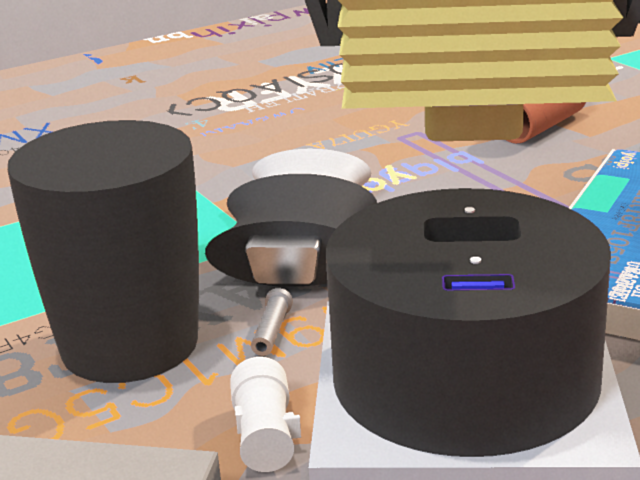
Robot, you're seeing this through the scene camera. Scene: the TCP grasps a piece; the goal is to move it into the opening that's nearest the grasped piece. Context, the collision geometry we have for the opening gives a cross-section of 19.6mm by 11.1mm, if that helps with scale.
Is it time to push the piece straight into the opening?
Yes. It's lined up and straight, so push it straight in.
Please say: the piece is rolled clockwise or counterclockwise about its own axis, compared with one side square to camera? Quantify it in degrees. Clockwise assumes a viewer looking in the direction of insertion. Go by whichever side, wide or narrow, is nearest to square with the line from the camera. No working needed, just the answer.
Counterclockwise, 3°
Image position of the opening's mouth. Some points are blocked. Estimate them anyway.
[471, 228]
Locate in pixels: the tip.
[472, 131]
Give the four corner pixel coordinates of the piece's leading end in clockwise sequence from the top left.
[426, 123], [516, 120], [521, 139], [427, 141]
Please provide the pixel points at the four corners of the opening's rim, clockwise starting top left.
[423, 217], [517, 215], [522, 240], [424, 242]
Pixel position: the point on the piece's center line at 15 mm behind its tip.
[473, 57]
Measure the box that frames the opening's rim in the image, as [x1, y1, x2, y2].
[423, 215, 522, 242]
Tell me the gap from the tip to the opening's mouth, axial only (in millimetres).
21.6 mm
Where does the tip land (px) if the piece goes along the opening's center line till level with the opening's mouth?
[472, 229]
